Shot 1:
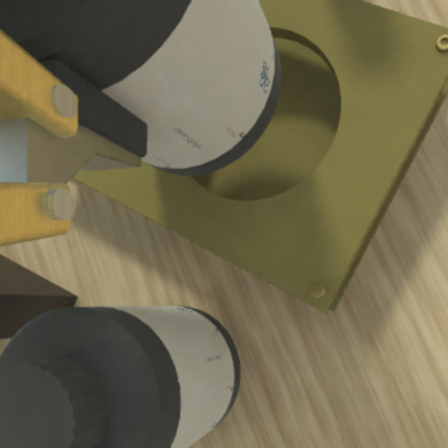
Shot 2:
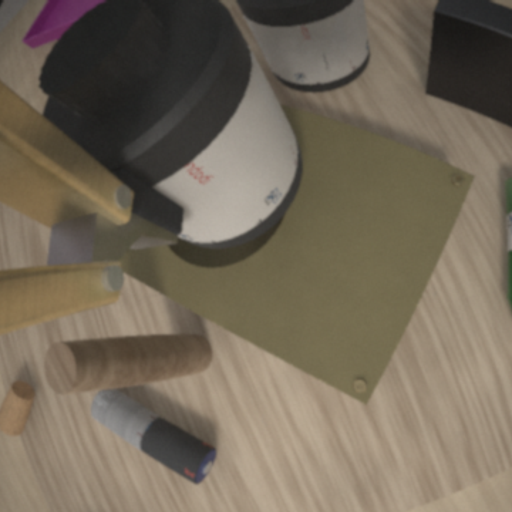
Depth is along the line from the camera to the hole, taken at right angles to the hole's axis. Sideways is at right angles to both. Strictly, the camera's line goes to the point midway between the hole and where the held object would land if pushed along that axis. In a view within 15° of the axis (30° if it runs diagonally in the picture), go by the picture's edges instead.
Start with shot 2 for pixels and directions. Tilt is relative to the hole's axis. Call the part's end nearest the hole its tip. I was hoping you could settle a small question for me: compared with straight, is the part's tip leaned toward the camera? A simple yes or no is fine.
Yes
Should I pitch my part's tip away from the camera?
Yes.
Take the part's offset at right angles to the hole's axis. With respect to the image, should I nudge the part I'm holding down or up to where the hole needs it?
down
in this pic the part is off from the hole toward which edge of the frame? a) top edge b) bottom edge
a
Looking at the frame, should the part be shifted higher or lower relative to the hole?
Lower
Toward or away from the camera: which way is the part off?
Toward the camera
